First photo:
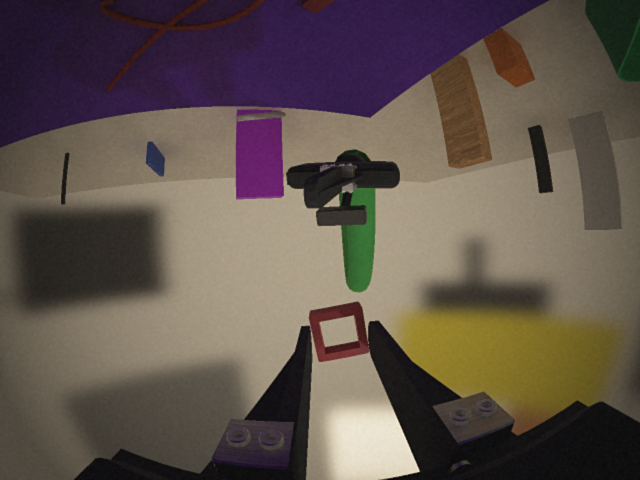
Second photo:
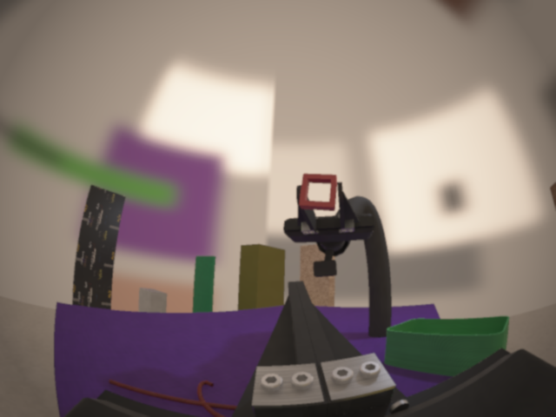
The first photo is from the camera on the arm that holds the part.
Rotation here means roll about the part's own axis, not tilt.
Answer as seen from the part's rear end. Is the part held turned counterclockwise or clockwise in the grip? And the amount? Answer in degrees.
8° counterclockwise
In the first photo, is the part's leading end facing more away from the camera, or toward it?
away
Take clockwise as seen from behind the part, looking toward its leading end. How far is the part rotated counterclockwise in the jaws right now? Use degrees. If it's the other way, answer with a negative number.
+8
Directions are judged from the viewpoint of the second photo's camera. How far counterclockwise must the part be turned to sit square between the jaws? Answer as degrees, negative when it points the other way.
+8
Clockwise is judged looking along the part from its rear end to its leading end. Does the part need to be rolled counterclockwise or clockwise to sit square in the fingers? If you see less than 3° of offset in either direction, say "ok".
clockwise
